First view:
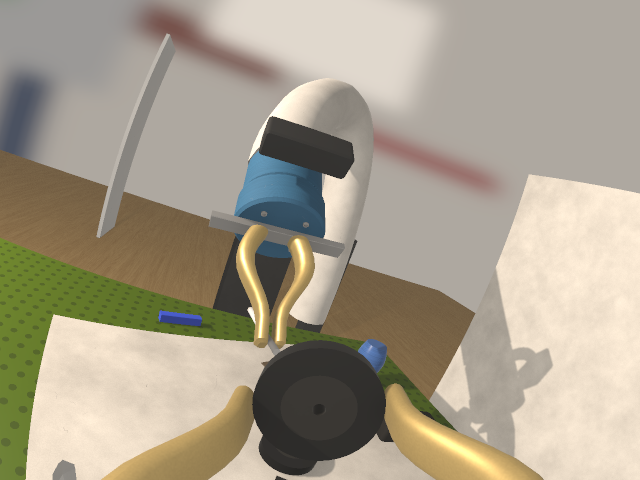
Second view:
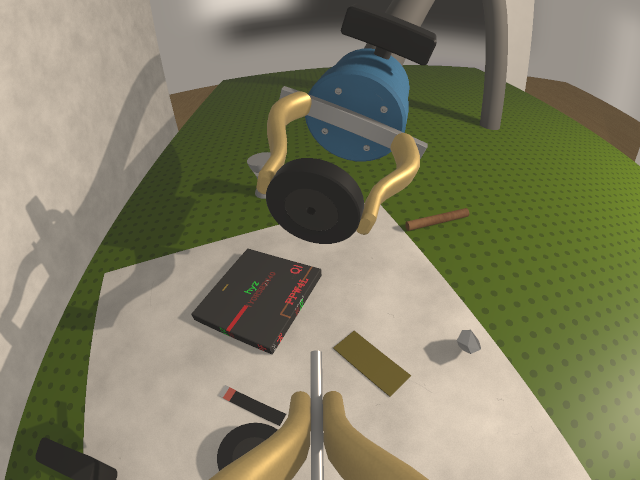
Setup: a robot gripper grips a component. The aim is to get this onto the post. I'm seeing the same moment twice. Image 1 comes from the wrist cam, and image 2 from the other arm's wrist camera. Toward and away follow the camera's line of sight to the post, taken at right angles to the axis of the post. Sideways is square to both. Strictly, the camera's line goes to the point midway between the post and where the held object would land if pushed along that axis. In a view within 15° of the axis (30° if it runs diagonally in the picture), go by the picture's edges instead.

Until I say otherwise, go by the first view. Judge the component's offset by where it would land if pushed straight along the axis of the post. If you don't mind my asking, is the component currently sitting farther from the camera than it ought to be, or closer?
closer
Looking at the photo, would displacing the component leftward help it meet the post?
Yes
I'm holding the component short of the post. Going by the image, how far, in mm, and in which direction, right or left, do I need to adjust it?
4.2 mm, left
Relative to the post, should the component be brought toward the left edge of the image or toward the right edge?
It should be brought toward the left edge.
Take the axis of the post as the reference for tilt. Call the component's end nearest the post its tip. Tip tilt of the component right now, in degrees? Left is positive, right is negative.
-15.7°
